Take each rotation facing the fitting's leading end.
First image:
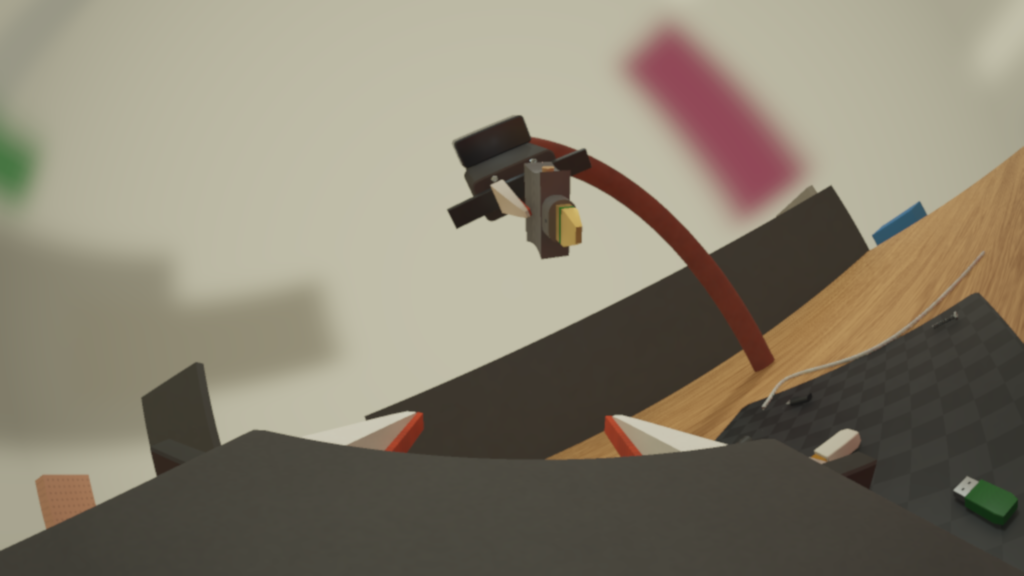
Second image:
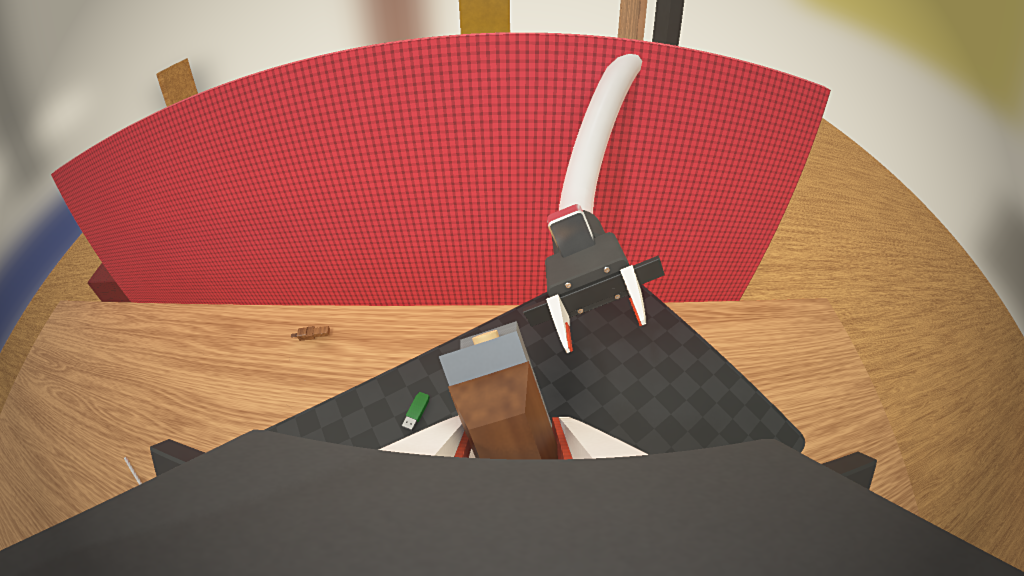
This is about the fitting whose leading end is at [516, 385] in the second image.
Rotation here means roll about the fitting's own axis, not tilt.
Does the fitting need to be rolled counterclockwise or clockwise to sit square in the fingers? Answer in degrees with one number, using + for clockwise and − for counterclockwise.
-20
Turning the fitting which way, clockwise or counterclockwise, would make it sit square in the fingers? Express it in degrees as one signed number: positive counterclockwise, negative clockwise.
20
